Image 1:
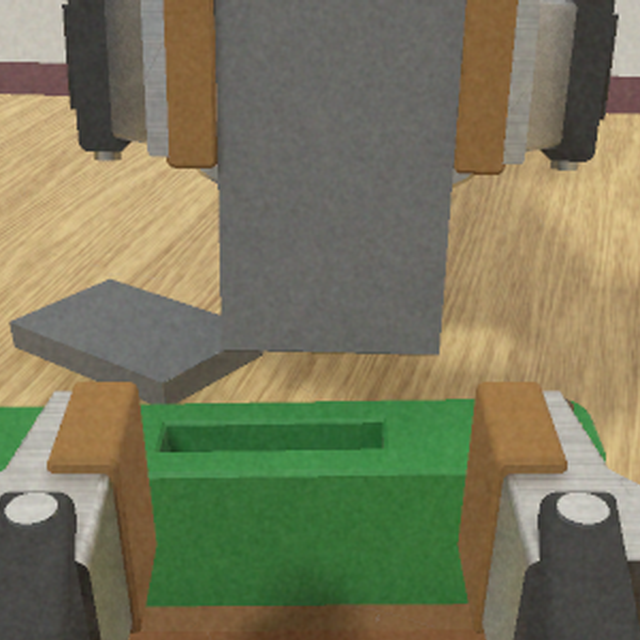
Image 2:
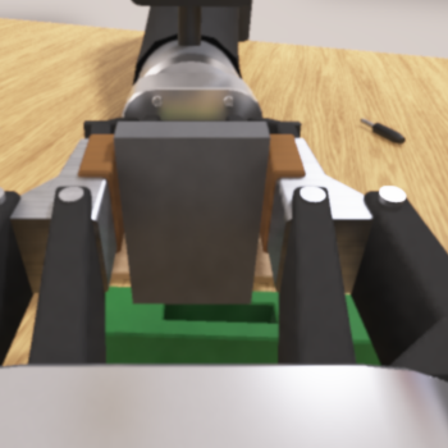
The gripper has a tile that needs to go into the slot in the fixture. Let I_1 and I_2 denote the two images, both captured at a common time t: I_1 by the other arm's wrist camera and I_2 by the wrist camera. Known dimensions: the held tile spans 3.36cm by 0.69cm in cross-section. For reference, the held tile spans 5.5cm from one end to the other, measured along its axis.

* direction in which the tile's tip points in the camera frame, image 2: [0.00, 0.79, 0.61]
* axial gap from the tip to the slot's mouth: 0.0118 m
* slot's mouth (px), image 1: [272, 434]
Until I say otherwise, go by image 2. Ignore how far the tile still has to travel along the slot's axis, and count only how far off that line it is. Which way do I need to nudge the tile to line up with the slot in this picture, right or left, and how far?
Right, 8.8 mm
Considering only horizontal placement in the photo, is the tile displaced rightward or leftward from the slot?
It's displaced leftward.
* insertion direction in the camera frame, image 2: [-0.05, 0.88, 0.47]
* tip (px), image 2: [191, 295]
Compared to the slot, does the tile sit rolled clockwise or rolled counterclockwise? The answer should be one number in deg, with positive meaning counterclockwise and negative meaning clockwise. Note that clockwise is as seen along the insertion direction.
0
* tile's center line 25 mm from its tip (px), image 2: [191, 231]
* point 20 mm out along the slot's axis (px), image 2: [224, 259]
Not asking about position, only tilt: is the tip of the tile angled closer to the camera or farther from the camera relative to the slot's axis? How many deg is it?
10° farther
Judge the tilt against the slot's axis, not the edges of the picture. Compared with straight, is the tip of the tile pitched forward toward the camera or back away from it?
The tip is pitched back away from the camera.
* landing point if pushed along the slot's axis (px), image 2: [190, 325]
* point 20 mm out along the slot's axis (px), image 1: [265, 318]
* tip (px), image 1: [330, 346]
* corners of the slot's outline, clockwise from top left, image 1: [165, 422], [382, 419], [384, 447], [158, 450]
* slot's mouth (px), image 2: [220, 311]
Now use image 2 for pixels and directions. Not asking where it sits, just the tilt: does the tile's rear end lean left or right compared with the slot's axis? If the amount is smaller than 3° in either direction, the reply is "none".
none
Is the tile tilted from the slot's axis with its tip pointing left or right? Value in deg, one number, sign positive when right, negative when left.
+2
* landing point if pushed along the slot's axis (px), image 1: [331, 412]
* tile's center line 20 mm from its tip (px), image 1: [333, 216]
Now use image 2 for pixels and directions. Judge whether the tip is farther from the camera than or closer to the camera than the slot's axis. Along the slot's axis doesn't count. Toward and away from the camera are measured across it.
closer
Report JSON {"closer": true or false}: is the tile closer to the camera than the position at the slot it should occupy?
{"closer": true}
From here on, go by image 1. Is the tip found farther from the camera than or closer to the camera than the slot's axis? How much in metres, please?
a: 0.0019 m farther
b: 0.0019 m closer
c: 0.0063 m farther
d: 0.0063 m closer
c
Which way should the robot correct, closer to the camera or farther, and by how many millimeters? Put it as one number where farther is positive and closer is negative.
-6.3 mm
